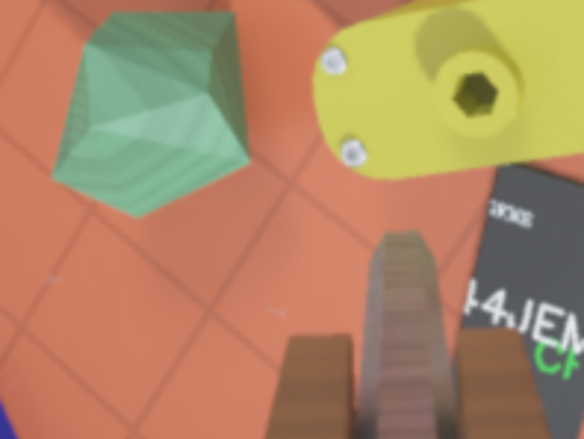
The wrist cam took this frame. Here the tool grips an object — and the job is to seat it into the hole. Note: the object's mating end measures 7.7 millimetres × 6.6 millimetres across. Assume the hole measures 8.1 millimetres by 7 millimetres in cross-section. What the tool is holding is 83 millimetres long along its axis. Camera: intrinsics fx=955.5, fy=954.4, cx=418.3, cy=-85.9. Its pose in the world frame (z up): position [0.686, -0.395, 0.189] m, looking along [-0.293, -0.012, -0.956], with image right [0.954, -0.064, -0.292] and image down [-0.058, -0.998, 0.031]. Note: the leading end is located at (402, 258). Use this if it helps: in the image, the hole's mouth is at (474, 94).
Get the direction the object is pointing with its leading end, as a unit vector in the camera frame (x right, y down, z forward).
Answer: [-0.02, 0.04, 1.00]

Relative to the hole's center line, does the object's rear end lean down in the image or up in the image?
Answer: up

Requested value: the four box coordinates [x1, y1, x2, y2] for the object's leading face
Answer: [375, 233, 429, 284]

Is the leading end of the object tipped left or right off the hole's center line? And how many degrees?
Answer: left, 18 degrees

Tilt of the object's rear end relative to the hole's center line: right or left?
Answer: right

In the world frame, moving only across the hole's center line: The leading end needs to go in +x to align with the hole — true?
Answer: no

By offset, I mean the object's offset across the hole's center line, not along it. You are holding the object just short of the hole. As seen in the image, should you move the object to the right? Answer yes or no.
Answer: No

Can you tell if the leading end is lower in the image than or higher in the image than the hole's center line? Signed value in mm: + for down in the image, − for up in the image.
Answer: 10

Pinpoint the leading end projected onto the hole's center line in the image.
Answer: (385, 174)

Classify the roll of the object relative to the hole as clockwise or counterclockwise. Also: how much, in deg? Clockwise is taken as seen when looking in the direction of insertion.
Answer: clockwise, 11 degrees

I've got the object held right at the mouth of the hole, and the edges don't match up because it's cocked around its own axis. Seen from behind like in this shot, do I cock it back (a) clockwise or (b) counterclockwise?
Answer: b

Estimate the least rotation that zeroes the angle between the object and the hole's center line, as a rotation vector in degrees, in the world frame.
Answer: [3, -19, 0]

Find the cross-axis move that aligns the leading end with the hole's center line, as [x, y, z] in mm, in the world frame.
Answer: [-1.4, 9.7, 0.0]

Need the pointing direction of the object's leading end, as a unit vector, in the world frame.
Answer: [-0.32, -0.05, -0.95]

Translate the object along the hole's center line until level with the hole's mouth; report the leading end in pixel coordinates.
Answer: (487, 155)
